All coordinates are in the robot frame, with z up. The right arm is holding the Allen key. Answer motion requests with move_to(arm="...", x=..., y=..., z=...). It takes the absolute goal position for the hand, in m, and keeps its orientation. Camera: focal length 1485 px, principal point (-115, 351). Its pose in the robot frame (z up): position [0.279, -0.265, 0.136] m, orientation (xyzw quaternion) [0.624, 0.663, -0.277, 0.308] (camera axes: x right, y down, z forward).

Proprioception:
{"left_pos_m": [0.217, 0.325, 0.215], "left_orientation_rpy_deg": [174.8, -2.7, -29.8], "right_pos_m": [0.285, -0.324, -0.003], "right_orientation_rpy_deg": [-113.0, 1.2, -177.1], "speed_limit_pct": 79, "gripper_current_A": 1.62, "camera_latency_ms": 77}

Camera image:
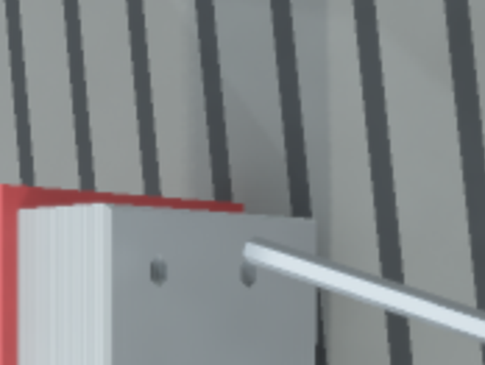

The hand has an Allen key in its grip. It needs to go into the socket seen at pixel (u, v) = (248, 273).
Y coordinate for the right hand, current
-0.324
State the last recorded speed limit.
79%
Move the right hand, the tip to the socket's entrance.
move_to(arm="right", x=0.288, y=-0.332, z=-0.014)
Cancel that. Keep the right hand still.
move_to(arm="right", x=0.285, y=-0.324, z=-0.003)
